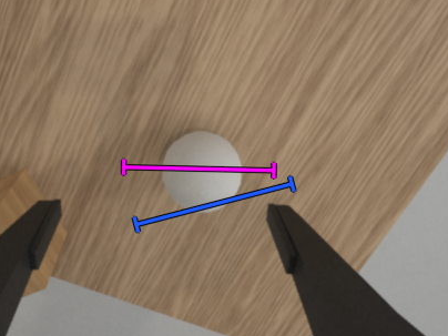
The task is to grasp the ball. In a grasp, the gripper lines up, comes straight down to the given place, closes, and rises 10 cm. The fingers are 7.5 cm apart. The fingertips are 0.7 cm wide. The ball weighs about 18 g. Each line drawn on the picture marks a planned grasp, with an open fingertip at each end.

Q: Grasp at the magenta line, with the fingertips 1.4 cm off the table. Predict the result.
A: It's held firmly, and lifts cleanly.
